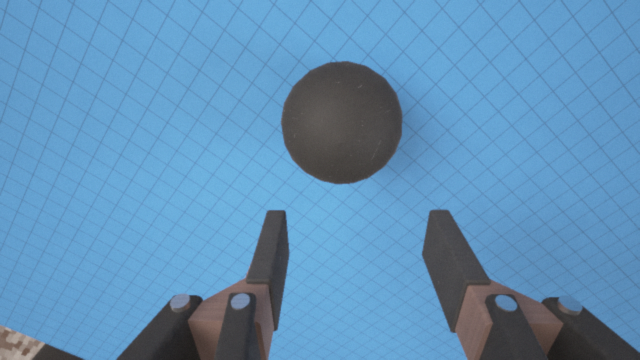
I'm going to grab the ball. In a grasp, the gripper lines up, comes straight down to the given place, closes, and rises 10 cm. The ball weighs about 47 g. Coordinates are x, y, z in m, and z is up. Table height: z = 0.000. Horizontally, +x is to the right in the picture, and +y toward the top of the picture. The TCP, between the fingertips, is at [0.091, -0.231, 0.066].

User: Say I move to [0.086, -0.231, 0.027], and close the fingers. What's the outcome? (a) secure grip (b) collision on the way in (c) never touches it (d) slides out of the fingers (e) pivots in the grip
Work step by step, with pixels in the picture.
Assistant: Open fingertips: [286, 181] and [392, 180]
Their height above the table: 0.027 m
Way in: clear.
The fingers overlap it by 0.018 m from their tips.
They meet a corner or a slope.
That's too steep for friction to hold.
Answer: d

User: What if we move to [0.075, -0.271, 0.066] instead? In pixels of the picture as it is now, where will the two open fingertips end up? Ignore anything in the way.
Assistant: [255, 303] and [372, 304]

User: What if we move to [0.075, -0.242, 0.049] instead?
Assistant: [258, 228] and [375, 228]

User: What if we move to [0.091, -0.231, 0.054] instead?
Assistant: [291, 215] and [417, 215]

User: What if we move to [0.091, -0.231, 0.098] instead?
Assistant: [275, 303] and [455, 305]

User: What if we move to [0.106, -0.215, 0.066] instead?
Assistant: [326, 197] and [474, 196]

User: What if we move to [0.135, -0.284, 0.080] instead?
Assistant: [393, 355] and [518, 356]
